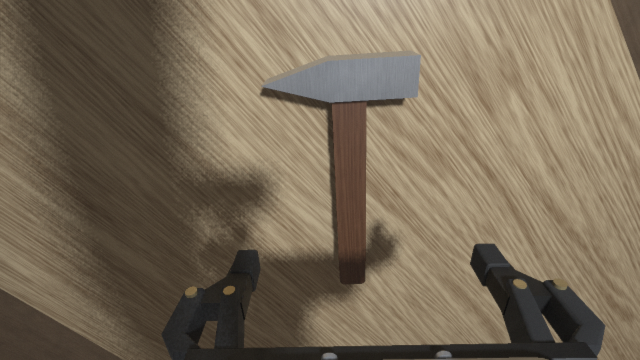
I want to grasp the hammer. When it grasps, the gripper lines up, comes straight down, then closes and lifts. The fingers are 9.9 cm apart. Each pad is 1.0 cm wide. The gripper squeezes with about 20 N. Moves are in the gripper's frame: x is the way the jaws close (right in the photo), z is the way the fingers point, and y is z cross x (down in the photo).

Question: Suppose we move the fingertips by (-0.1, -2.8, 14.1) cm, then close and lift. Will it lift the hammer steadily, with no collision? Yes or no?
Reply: Yes
